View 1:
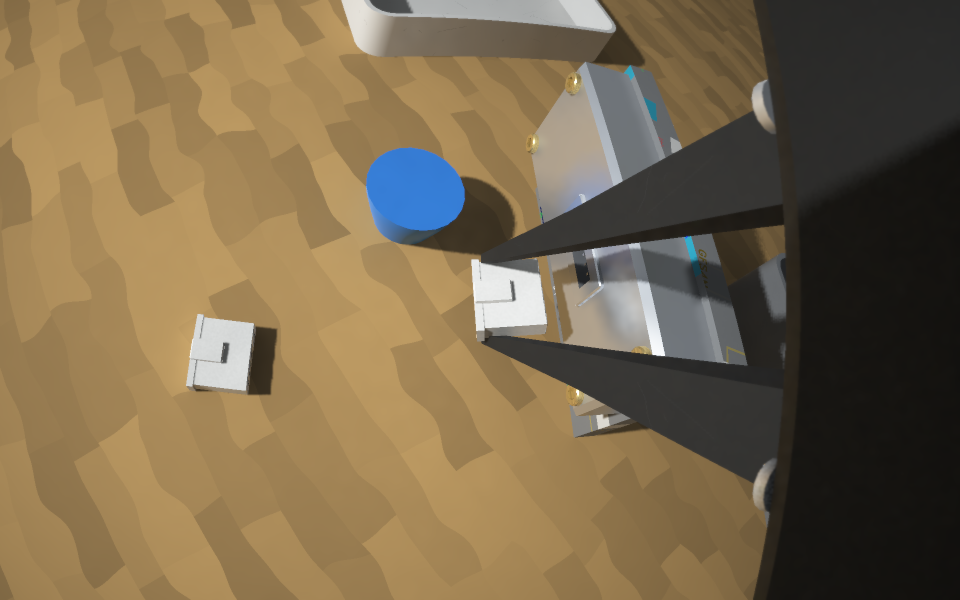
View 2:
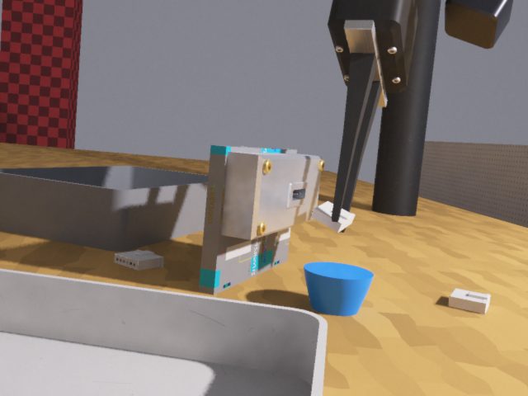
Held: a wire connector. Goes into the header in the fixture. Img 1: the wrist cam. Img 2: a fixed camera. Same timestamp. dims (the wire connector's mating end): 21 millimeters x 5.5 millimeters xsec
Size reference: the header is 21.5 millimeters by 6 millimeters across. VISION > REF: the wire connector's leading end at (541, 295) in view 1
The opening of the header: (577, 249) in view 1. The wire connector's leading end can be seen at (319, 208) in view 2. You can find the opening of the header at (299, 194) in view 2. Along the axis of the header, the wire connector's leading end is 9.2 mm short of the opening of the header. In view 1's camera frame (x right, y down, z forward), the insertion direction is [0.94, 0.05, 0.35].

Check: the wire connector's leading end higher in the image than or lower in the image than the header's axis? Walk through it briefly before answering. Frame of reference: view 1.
Leading end at (541, 295), header at (577, 249)
Gap along the axis ≈ 9.2 mm
Pushed straight in, it lands at (570, 297)
Its miss has a component of 48.3 px down in the image
Scale that way ≈ 3.57 px/mm
Offset = 48.3 / 3.57 = 13.5 mm
=> Lower
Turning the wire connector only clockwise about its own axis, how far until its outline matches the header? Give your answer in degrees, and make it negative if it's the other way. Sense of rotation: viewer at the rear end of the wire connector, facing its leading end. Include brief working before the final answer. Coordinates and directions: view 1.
Across its leading end, its midline runs from (536, 264) to (546, 329)
Matched to the header, that would run from (537, 261) to (546, 331)
So it's rolled about 9° counterclockwise
=> 9
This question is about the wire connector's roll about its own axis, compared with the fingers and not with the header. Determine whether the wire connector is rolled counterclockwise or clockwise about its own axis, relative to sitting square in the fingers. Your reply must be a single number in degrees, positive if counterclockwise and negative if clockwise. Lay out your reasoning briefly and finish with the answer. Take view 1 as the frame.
Across its leading end, its midline runs from (536, 264) to (546, 329)
Square in the fingers, that would run from (539, 257) to (544, 333)
So it's rolled about 32° counterclockwise
=> 32
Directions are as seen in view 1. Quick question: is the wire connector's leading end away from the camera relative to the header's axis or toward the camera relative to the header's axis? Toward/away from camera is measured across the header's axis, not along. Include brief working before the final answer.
View 1: leading end at (541, 295), header at (577, 249)
View 2: leading end at (319, 208), header at (299, 194)
Let g be the gap along the axis, d the offset away from view 1's camera, and s the offset downward in view 1
s ≈ 13.5 mm
In view 1 it looks 8.4 mm out along the axis: 0.86 g + 0.51 d - 0.03 s = 8.4
In view 2 it looks 6.7 mm across the axis (down is positive): 0.93 d + 0.38 s = 6.7
Solving: g = 9.2 mm, d = 1.7 mm
=> Away
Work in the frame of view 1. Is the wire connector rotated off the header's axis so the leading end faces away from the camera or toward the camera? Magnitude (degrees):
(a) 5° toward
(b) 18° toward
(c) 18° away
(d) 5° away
b
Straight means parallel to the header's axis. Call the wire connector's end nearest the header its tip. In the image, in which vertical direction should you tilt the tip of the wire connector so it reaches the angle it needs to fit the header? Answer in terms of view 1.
Down
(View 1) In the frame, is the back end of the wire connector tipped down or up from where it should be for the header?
down
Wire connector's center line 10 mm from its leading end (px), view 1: (505, 297)
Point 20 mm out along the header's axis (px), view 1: (512, 242)
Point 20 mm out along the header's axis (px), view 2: (332, 198)
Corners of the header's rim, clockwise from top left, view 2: (293, 190), (305, 188), (304, 198), (292, 200)
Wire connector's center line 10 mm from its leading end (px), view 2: (333, 216)
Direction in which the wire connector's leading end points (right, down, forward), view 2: [-0.82, -0.45, 0.36]
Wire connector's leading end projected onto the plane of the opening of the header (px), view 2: (304, 206)
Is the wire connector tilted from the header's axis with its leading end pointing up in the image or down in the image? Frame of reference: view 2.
Up
